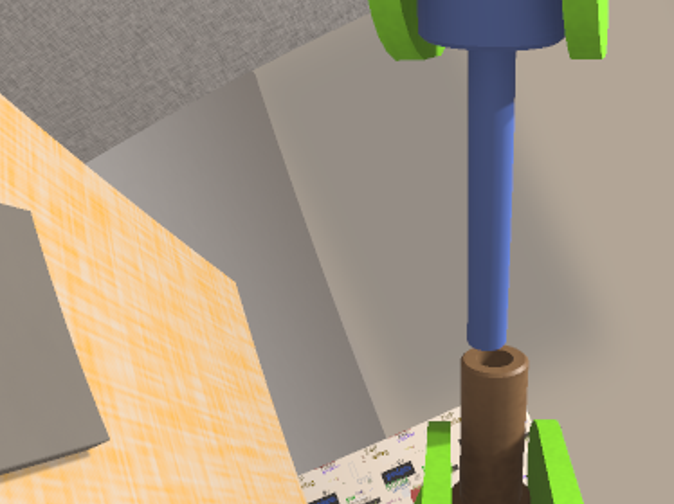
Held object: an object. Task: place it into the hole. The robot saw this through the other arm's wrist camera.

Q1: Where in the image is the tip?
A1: x=486, y=339
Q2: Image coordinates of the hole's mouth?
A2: x=494, y=358
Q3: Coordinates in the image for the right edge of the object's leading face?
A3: x=506, y=339
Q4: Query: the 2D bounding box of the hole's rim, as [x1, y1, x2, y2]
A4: [475, 349, 513, 367]
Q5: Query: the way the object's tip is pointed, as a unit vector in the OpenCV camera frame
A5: [0.01, 0.87, 0.49]
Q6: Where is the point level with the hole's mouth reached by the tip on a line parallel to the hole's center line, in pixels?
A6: x=485, y=380
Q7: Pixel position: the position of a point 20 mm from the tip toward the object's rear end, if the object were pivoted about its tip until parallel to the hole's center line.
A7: x=488, y=166
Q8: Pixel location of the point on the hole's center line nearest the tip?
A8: x=495, y=319
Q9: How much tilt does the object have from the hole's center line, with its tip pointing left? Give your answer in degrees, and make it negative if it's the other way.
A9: 0.5
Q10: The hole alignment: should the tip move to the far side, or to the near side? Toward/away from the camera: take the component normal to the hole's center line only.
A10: far side
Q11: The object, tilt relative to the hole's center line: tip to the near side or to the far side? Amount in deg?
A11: 9.4° to the far side
